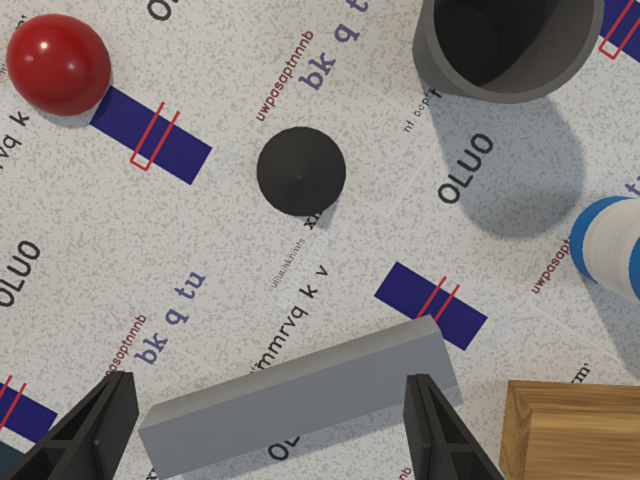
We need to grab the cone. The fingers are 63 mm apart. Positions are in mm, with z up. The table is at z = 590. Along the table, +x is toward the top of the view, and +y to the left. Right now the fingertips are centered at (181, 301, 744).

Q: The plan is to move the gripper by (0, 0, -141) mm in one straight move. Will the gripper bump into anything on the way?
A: No.
